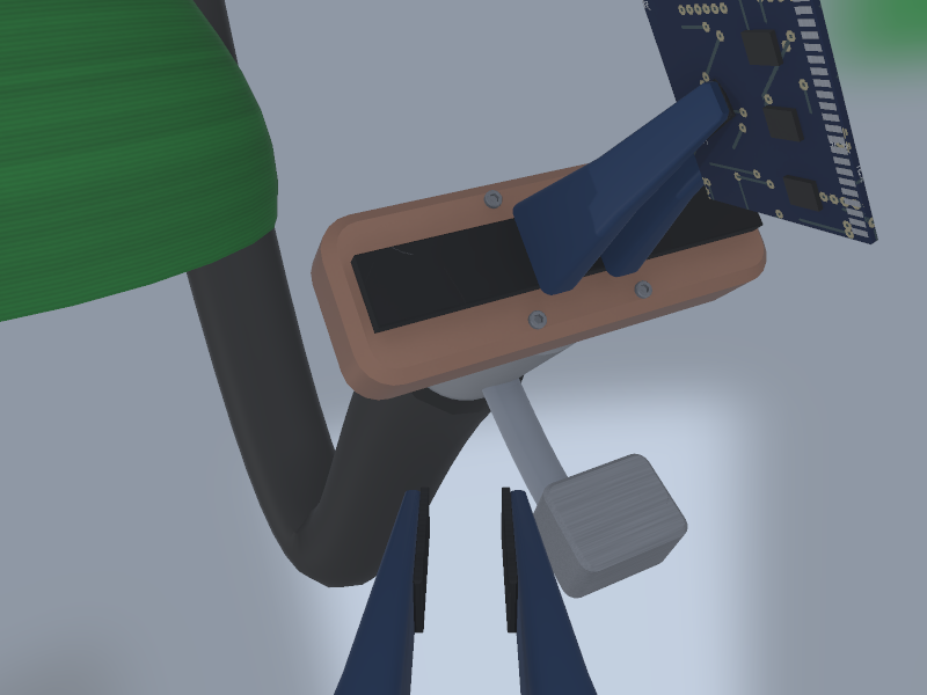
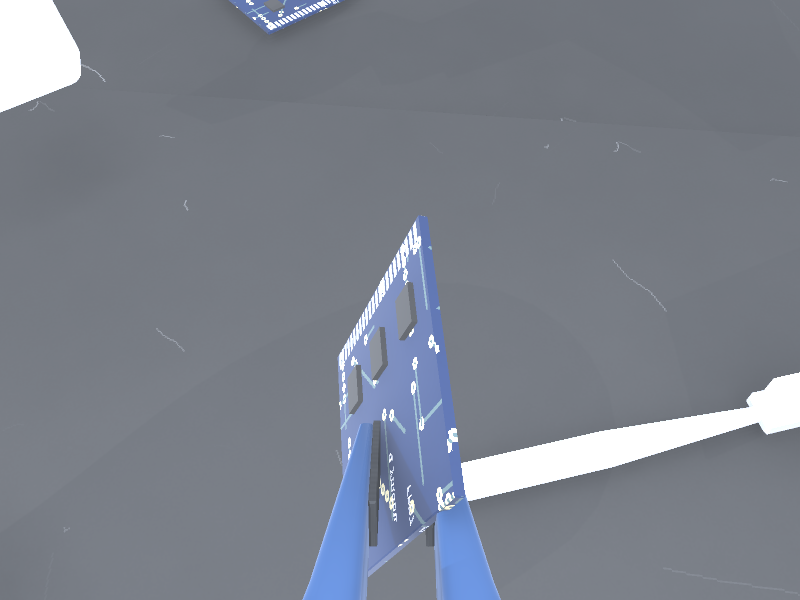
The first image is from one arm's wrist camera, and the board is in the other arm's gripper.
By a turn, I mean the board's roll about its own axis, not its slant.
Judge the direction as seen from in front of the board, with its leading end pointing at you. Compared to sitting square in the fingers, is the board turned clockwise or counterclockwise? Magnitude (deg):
Counterclockwise, 20°

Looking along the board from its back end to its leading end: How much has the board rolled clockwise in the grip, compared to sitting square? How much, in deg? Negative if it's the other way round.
20

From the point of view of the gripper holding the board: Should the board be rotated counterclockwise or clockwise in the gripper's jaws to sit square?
Counterclockwise

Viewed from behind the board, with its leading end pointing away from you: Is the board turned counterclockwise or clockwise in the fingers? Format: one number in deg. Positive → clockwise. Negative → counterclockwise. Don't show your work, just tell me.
20
